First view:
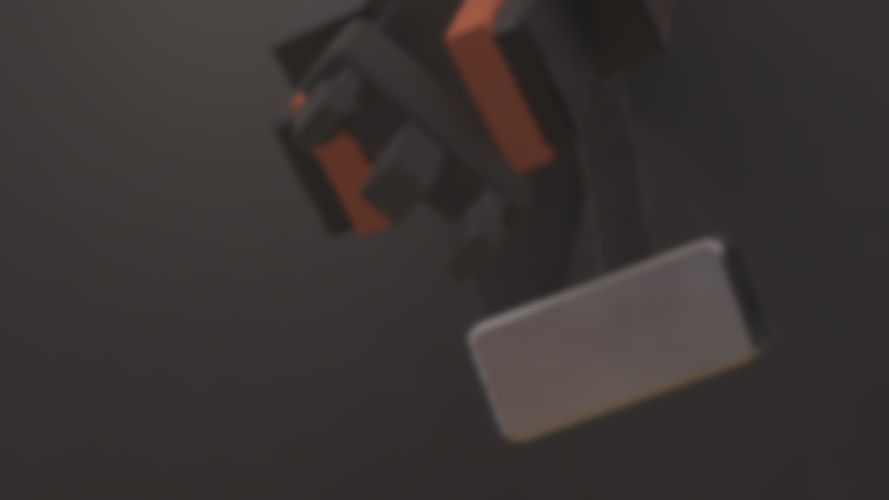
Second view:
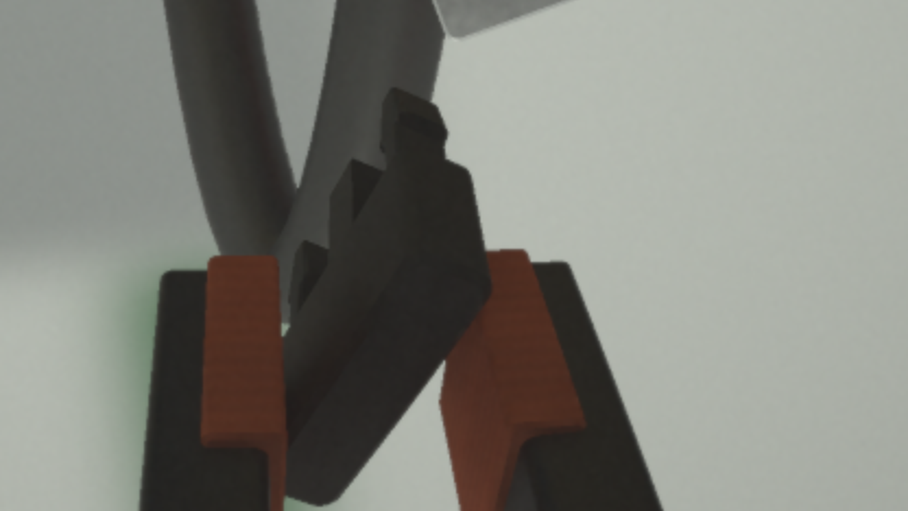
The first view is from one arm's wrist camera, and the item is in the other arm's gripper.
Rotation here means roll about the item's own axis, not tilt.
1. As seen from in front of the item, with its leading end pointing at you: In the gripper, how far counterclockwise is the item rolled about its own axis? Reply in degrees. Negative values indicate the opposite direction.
+24
